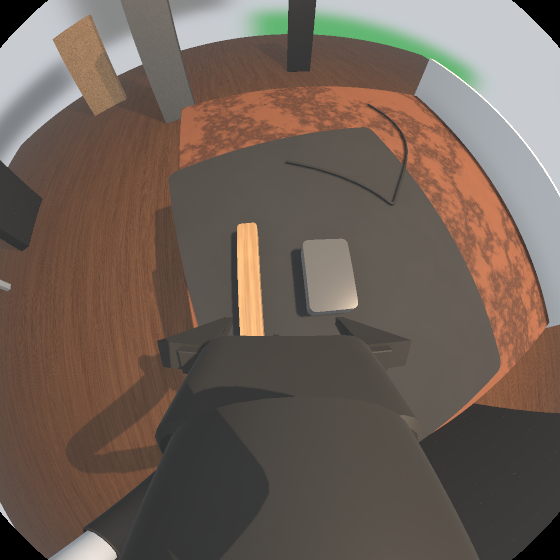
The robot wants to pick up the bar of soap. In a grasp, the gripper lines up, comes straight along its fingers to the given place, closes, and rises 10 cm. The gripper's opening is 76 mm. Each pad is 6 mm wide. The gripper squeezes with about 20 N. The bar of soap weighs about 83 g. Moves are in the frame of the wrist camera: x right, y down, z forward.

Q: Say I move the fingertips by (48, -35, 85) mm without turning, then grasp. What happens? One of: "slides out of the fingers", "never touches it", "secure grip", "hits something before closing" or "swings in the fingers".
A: secure grip

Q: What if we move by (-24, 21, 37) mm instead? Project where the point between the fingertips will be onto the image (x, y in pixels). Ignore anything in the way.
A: (256, 336)

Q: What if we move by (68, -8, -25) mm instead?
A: (386, 313)

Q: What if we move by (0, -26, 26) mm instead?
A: (283, 285)

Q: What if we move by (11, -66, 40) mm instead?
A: (295, 240)

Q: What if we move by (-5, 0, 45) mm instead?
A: (278, 312)

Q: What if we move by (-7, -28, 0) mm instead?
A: (274, 282)

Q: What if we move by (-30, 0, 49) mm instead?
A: (251, 312)

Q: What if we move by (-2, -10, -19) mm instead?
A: (281, 311)
